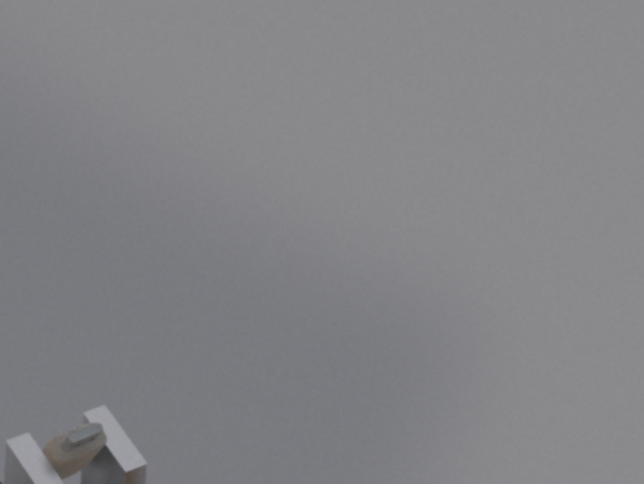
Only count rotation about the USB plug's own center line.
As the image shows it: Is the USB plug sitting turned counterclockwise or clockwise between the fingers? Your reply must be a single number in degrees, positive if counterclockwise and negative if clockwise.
+2
